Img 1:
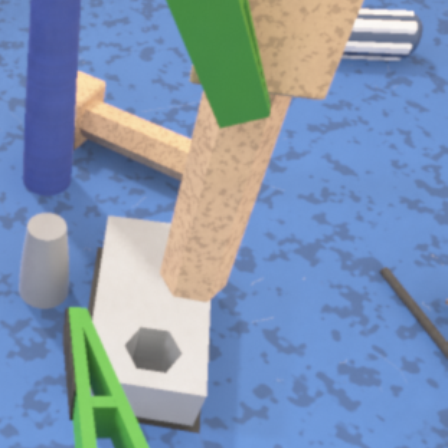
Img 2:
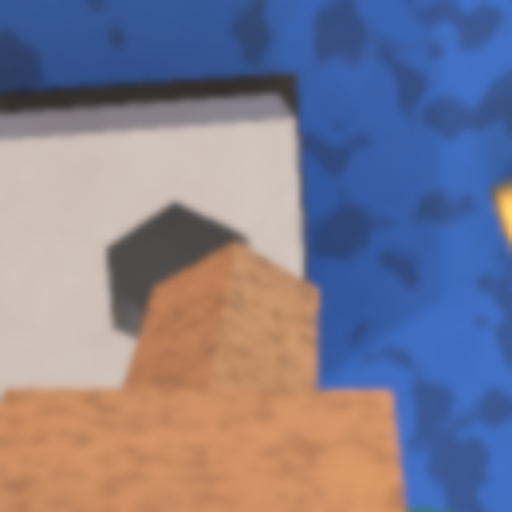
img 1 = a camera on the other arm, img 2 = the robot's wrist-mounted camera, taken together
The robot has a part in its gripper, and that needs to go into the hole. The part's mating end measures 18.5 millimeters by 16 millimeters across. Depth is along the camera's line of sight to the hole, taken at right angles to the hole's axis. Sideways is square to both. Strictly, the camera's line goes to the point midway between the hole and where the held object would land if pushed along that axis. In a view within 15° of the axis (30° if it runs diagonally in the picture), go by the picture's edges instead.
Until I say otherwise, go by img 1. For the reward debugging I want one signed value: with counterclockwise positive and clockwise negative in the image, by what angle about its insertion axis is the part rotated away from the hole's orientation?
-3.5°

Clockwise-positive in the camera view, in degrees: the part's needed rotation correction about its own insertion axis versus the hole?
-3.5°

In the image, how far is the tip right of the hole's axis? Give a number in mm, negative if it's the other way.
4.9

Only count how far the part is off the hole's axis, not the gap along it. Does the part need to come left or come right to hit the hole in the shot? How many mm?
Left, 4.9 mm

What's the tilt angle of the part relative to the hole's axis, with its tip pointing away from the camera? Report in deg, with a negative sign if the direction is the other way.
-6.2

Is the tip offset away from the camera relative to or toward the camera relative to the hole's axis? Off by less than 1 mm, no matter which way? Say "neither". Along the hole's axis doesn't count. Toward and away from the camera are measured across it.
toward

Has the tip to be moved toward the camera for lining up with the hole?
no
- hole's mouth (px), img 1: (153, 349)
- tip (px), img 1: (192, 279)
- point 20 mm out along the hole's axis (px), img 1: (162, 316)
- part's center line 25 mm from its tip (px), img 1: (211, 213)
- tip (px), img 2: (236, 332)
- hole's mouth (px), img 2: (180, 282)
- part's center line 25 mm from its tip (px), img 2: (226, 401)
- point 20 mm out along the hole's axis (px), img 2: (188, 320)
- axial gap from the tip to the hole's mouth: 45.4 mm
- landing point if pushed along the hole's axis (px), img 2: (208, 244)
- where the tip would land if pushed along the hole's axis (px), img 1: (165, 360)
